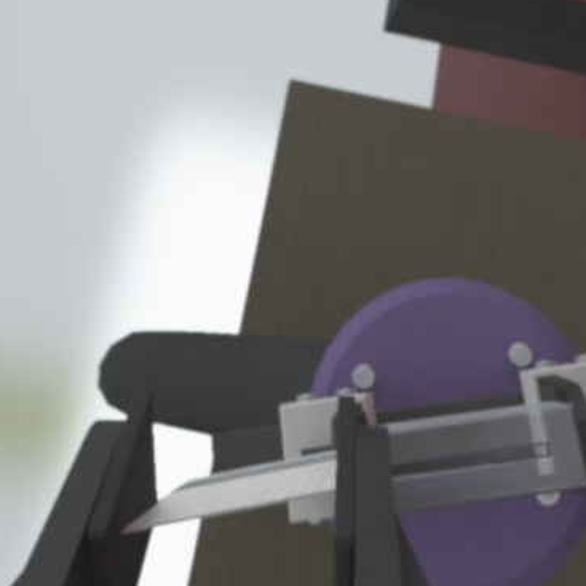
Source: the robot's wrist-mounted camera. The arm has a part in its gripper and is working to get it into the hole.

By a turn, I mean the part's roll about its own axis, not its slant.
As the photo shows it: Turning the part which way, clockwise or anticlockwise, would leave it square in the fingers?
clockwise
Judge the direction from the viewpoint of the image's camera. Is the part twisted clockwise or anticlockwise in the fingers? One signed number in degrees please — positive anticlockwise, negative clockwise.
12
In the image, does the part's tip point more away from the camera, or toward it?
away
